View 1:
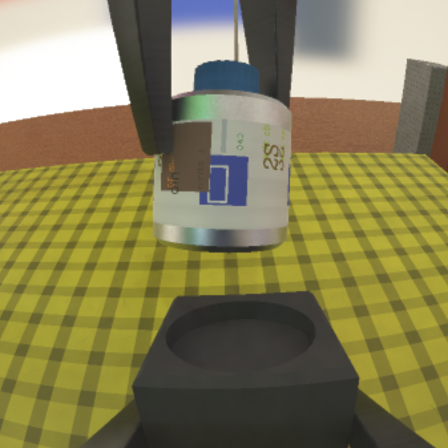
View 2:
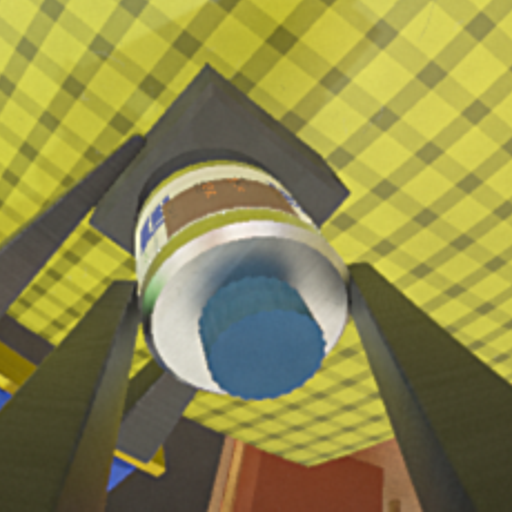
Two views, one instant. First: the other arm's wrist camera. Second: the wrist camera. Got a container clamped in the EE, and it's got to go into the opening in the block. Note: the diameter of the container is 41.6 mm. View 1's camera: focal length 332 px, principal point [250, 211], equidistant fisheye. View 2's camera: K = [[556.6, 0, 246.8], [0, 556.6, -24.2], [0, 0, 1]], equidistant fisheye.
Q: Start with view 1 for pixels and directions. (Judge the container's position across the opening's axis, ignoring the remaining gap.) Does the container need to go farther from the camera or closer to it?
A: Closer to the camera, by 7 mm.

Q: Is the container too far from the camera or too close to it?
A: Too far from the camera, by 7 mm.

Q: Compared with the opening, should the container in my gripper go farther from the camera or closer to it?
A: It should go closer to the camera.

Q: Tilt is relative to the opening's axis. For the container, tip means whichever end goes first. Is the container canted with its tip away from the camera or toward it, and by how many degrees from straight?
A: Tip toward the camera, 4°

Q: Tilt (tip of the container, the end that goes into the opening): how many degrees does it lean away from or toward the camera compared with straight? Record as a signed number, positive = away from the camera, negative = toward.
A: -4°

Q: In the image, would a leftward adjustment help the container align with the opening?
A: No

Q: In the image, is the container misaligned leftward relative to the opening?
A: Yes

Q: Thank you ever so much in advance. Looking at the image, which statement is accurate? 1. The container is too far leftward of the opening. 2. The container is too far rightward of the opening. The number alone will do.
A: 1

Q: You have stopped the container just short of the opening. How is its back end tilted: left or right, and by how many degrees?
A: Right, 5°

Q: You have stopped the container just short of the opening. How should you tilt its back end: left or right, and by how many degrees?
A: Left, 5°
